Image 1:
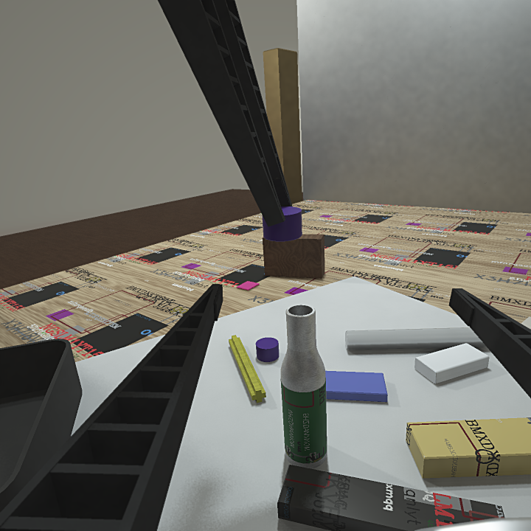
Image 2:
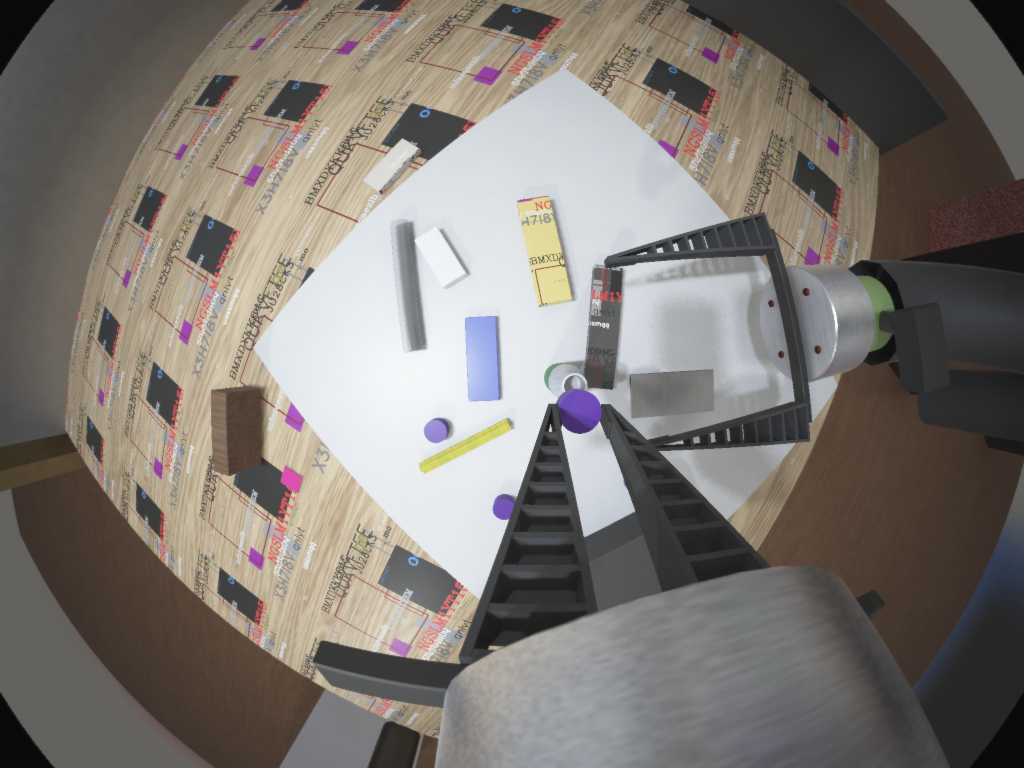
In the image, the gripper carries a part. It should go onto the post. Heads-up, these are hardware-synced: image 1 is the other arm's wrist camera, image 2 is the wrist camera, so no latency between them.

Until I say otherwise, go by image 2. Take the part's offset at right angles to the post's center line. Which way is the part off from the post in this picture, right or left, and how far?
Left, 5.0 mm
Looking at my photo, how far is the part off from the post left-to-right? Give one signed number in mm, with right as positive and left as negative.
-5.0 mm
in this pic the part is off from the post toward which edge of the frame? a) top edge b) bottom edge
b
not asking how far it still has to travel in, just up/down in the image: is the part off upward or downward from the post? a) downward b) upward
a
